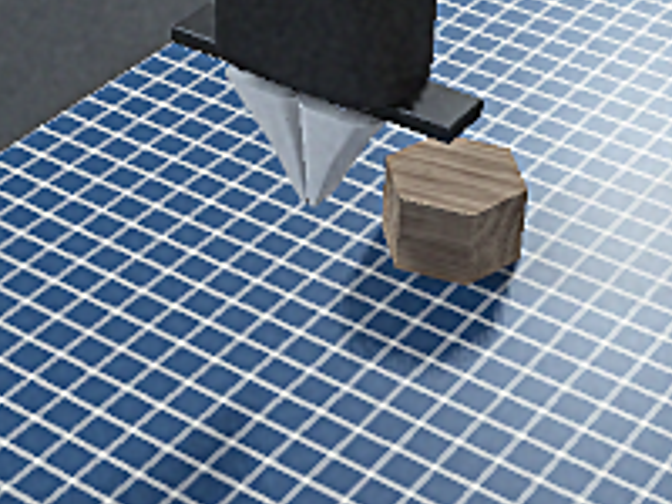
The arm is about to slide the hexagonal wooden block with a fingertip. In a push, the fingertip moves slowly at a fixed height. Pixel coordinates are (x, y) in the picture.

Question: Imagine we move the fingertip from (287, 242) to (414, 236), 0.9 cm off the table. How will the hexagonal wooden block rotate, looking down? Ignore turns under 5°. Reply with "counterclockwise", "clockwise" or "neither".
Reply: counterclockwise
